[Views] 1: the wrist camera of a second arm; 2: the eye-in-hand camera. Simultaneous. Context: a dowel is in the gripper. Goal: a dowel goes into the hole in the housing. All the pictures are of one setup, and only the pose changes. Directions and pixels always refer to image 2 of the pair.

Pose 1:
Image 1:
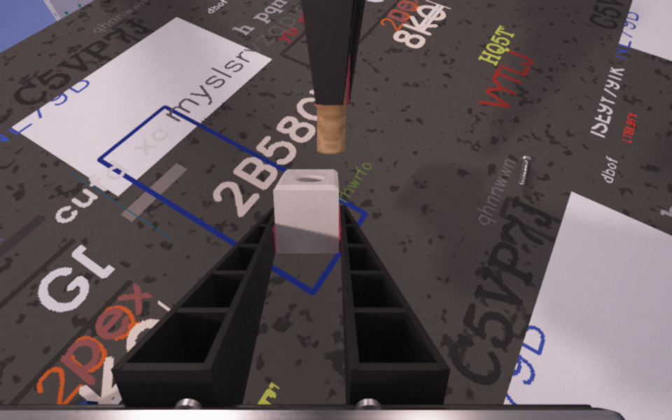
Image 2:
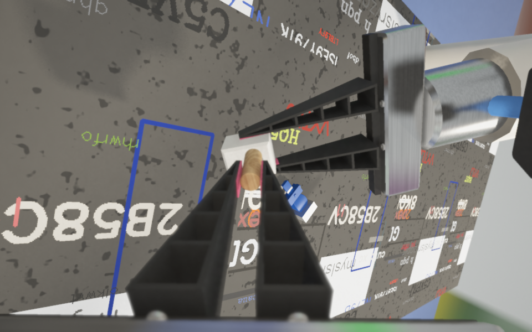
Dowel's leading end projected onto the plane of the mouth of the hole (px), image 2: [254, 149]

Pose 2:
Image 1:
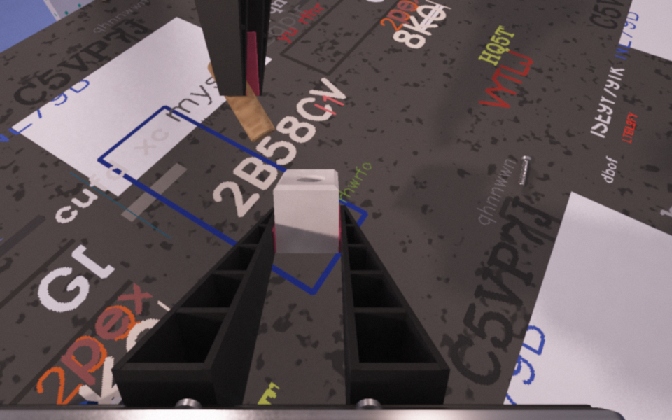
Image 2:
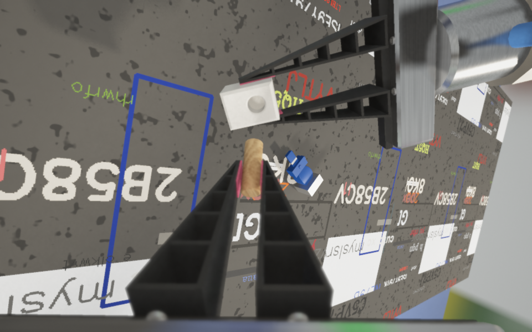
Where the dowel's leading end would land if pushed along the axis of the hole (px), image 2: [255, 134]

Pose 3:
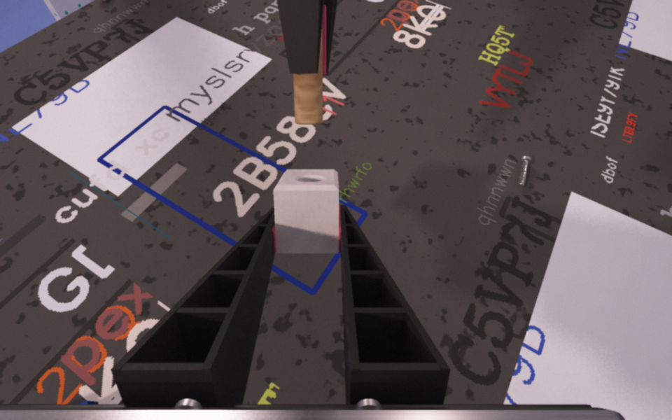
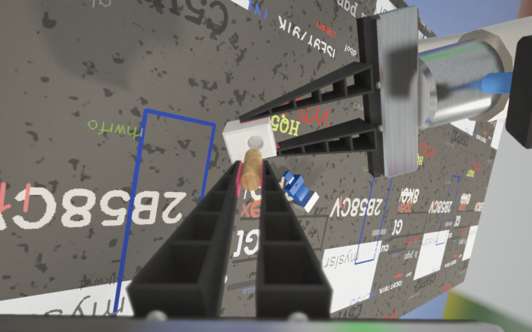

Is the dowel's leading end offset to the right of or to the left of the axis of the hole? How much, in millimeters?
0 mm
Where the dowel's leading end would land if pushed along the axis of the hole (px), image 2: [255, 143]
